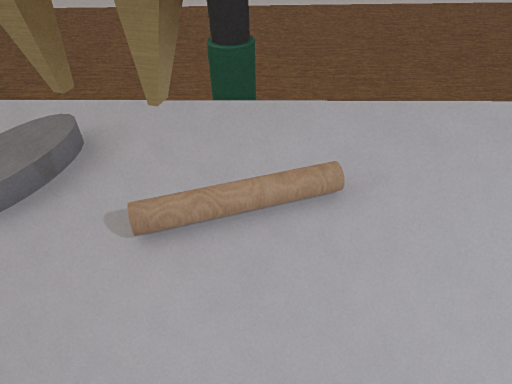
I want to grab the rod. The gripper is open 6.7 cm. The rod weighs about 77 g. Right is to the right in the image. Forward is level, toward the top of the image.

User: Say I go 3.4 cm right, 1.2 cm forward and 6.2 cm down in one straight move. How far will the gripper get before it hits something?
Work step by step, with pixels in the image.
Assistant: Path of the gripper's tip: [109, 96] to [178, 160]
Height above the table: 12.3 cm to 6.1 cm
Nothing is in the way.
Answer: All the way
